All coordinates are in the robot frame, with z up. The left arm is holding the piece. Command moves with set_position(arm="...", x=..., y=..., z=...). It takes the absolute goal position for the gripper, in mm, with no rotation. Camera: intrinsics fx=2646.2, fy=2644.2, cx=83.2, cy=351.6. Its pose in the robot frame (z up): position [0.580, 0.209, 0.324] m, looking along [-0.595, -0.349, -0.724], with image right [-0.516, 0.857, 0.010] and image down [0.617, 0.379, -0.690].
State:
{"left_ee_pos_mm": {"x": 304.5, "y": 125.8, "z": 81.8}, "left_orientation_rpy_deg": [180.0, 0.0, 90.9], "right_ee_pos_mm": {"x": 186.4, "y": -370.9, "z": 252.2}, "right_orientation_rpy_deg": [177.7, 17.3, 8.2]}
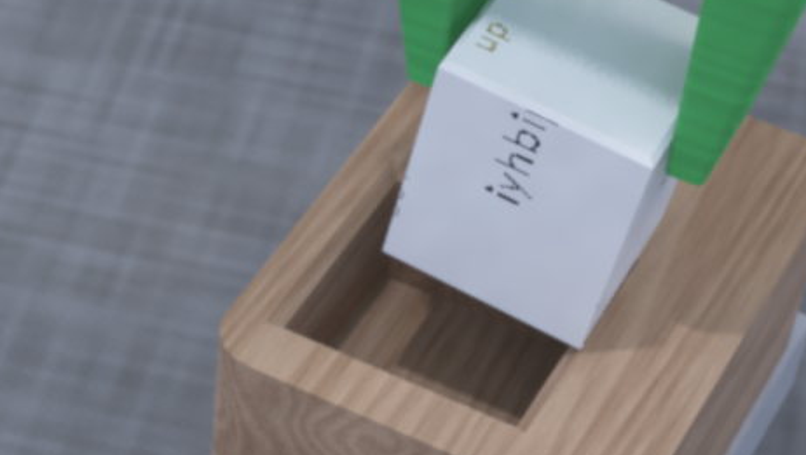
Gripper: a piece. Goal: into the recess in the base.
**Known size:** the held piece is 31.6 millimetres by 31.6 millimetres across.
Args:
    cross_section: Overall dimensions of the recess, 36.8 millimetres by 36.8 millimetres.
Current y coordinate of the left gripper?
125.8 mm
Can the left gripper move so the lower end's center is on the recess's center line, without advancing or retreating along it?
set_position(arm="left", x=317.3, y=121.2, z=81.8)
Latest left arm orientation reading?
[180.0, 0.0, 90.9]
